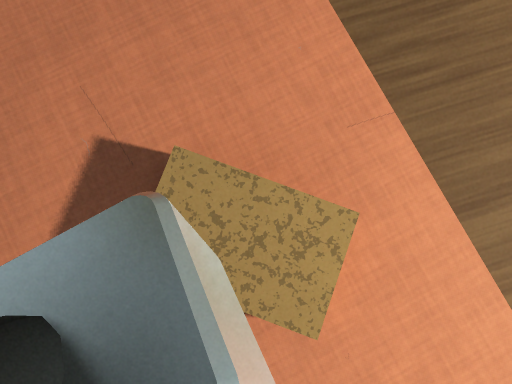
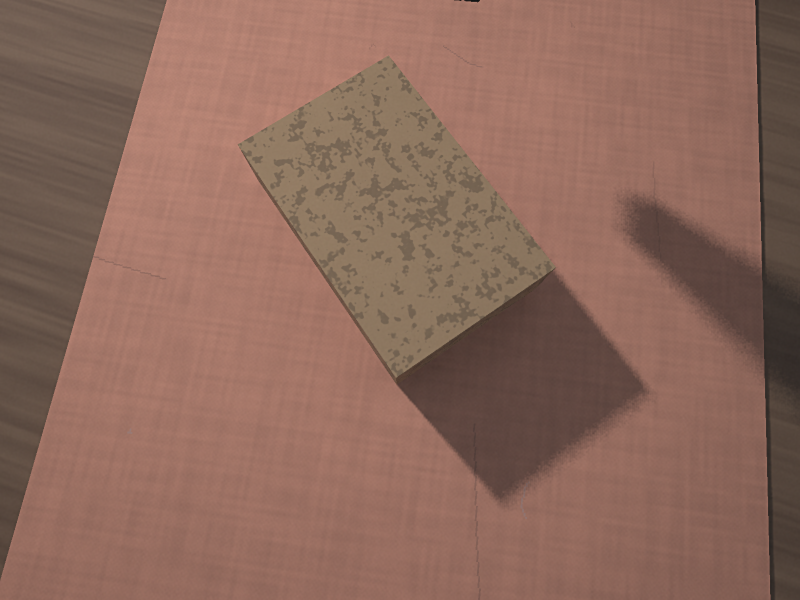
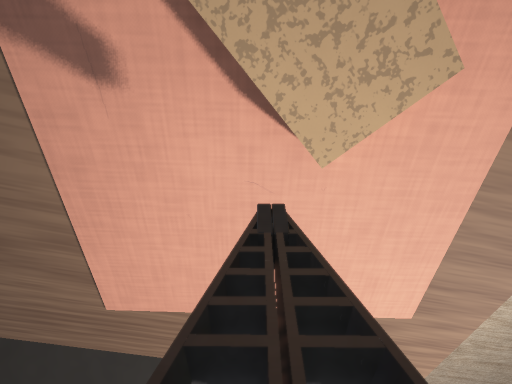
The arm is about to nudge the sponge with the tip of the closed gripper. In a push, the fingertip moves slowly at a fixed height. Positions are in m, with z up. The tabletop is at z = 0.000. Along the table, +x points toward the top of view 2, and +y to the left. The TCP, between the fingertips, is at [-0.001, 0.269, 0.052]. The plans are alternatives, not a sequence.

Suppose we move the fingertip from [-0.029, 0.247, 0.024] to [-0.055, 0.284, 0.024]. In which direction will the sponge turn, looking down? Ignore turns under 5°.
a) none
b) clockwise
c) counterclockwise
c

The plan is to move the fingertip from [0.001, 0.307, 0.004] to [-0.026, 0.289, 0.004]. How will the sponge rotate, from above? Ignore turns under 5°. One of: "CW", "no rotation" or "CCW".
CW

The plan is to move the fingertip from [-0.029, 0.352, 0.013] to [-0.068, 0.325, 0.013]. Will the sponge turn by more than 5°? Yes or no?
Yes

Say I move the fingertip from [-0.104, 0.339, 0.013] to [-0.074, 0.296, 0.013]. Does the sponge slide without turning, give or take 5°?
Yes

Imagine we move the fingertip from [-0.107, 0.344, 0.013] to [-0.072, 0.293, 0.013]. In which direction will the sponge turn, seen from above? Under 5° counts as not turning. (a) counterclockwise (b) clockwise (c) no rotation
c

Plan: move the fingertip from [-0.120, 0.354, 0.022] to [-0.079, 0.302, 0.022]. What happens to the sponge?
It slides along with almost no turn.
